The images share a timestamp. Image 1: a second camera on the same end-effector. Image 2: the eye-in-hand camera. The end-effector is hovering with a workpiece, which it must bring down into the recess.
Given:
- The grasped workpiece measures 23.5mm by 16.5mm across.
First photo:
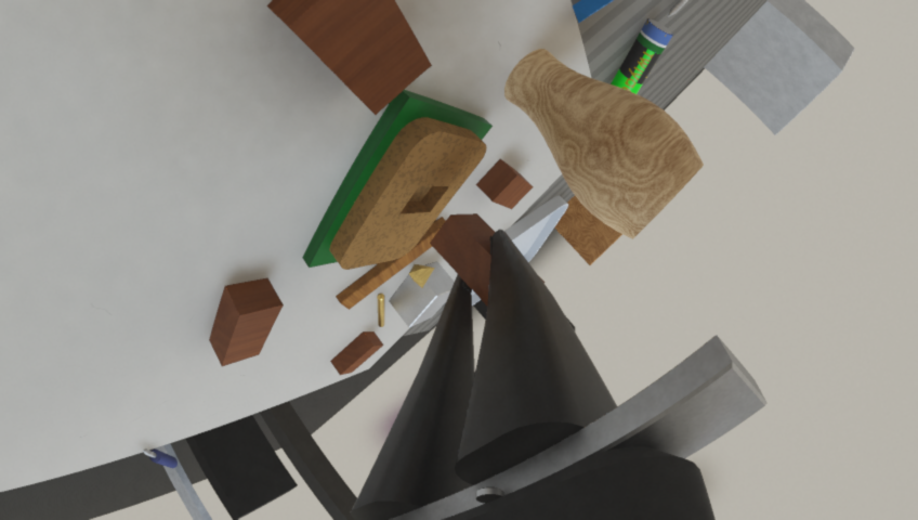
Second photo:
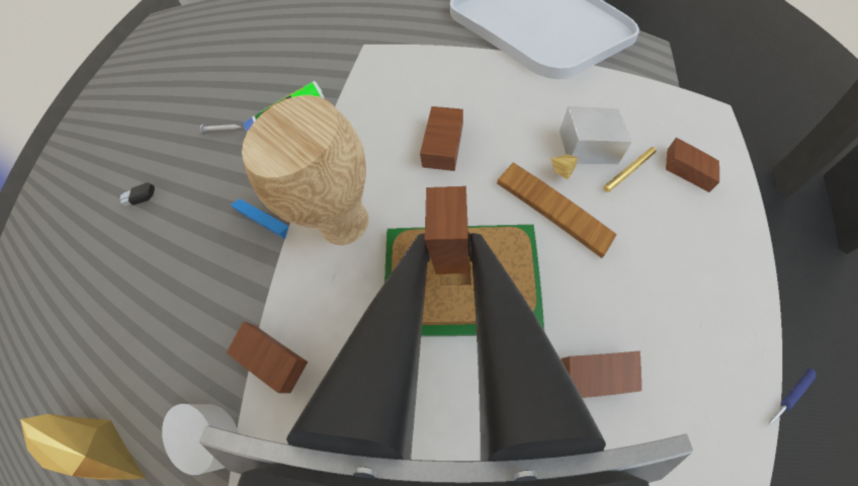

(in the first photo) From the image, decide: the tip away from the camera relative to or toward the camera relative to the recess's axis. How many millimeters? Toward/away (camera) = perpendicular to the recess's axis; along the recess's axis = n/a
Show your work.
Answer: The first photo: tip at [454, 227], recess at [425, 199]
The second photo: tip at [452, 252], recess at [455, 264]
Let g be the gap along the axis, d the offset away from the first photo's camera, and s the offset to the right in the first photo
s ≈ 1.4 mm
In the first photo it looks 17.8 mm out along the axis: 0.9 g + 0.43 d = 17.8
In the second photo it looks 6.5 mm out along the axis: 0.32 g + 0.86 d + 0.4 s = 6.5
Solving: g = 20.0 mm, d = -0.5 mm
Final answer: Toward, 0.5 mm
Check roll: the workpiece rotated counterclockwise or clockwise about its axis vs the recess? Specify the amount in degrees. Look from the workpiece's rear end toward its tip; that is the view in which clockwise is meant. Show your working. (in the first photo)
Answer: Across its tip, its midline runs from [443, 240] to [464, 213]
Matched to the recess, that would run from [444, 240] to [464, 213]
So it's rolled about 1° clockwise
Final answer: Clockwise, 1°
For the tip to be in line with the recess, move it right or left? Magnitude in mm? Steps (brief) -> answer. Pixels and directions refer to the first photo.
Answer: Tip at [454, 227], recess at [425, 199]
Gap along the axis ≈ 20.0 mm
Pushed straight in, it lands at [427, 197]
Its miss has a component of 3.0 px right
Scale that way ≈ 2.14 px/mm
Offset = 3.0 / 2.14 = 1.4 mm
Final answer: Left, 1.4 mm
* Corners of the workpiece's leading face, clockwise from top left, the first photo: [450, 214], [476, 213], [457, 239], [429, 243]
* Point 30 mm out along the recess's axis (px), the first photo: [466, 245]
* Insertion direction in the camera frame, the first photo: [-0.62, -0.73, 0.28]
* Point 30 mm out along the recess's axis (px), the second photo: [455, 244]
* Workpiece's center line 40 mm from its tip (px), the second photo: [446, 217]
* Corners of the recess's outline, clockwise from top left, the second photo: [440, 245], [469, 244], [471, 285], [440, 285]
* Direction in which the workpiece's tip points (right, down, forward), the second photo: [0.14, 0.37, 0.92]
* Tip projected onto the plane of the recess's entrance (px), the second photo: [452, 264]
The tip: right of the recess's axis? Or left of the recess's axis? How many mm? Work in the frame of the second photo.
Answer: Left, 1.6 mm
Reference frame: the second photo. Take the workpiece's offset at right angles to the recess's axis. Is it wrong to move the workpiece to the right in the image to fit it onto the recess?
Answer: No
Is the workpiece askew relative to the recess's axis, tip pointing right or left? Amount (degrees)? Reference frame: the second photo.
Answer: Right, 3°
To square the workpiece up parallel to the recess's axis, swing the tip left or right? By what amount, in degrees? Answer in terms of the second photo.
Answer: Left, 3°
